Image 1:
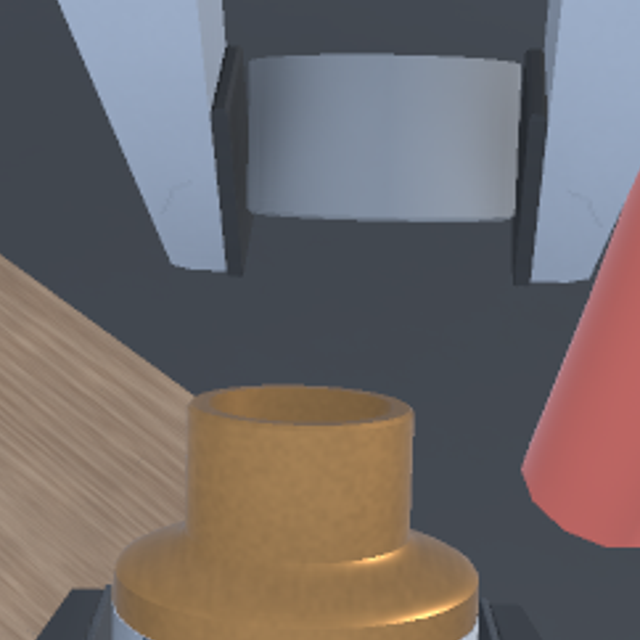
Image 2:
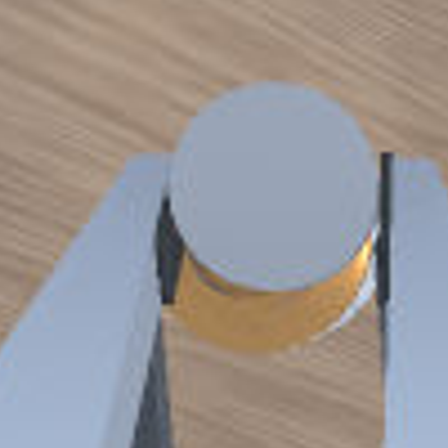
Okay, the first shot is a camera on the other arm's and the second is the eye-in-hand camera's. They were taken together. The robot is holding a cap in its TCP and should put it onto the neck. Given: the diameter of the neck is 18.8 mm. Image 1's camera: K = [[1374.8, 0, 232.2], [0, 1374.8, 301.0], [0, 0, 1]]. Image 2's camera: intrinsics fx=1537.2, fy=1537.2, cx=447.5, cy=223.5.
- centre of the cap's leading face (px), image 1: (379, 214)
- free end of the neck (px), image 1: (300, 403)
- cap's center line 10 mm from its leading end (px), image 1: (383, 94)
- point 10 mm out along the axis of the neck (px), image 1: (303, 283)
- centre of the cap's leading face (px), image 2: (283, 192)
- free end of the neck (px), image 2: (246, 237)
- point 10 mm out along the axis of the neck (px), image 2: (237, 234)
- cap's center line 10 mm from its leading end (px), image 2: (275, 187)
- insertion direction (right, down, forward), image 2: [-0.02, 0.04, 1.00]
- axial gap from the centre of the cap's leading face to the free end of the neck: 16 mm
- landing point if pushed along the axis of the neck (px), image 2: (294, 200)
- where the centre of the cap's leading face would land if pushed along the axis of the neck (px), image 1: (373, 397)
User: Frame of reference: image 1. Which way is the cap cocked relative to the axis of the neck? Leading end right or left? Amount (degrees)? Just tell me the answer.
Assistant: 0.0°
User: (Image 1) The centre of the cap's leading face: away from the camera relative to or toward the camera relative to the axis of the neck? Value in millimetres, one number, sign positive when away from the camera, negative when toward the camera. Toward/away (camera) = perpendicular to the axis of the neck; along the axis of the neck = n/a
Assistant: 4
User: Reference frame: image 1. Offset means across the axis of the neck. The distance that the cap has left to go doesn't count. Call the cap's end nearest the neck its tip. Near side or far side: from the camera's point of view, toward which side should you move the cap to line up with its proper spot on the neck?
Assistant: Near side
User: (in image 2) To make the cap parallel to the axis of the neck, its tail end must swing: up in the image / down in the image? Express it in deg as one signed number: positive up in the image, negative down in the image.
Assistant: 0.0
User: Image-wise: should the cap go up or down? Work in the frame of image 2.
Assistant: Down
